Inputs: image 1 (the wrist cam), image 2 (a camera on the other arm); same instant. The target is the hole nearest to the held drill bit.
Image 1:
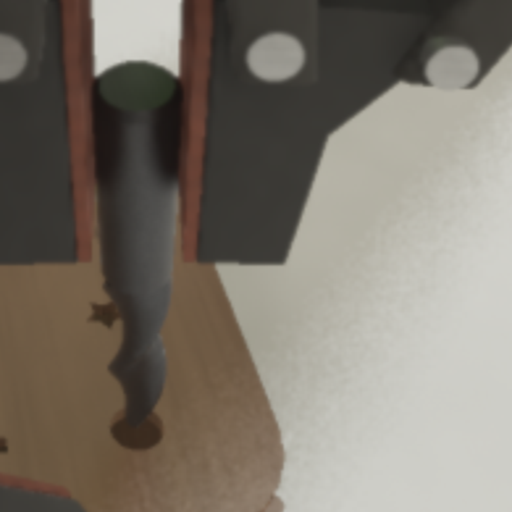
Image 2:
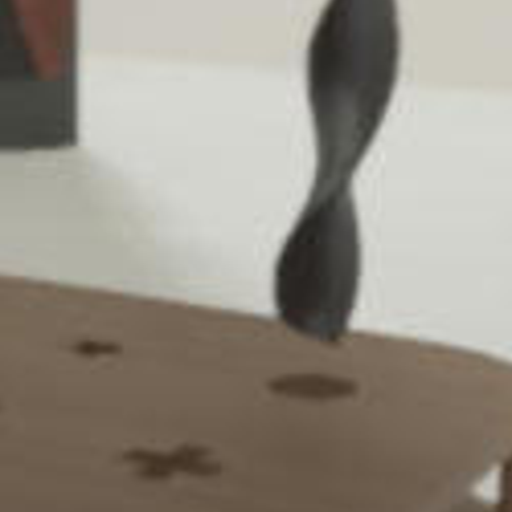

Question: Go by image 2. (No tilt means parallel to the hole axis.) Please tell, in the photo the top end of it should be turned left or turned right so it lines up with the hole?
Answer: left
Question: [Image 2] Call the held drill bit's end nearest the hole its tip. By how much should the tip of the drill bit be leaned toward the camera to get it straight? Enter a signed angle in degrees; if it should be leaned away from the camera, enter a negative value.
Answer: 12°
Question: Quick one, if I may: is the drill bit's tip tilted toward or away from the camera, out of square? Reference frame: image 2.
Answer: Away
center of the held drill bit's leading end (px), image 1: (136, 402)
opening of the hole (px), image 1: (137, 427)
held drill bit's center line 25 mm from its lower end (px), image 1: (136, 329)
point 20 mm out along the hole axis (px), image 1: (148, 354)
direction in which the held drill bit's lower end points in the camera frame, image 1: [0.00, 0.45, 0.90]
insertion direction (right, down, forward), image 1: [-0.09, 0.62, 0.78]
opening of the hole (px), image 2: (312, 386)
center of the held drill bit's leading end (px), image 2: (308, 326)
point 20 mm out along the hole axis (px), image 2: (319, 206)
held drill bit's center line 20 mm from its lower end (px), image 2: (337, 153)
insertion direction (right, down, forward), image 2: [-0.06, 0.98, 0.21]
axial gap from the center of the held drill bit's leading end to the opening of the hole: 6.9 mm
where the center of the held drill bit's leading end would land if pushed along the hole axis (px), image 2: (306, 387)
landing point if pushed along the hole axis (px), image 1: (133, 426)
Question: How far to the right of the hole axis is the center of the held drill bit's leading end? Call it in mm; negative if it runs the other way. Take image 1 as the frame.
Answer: -0.7
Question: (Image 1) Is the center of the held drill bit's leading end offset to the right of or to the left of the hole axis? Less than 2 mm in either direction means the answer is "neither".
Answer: neither
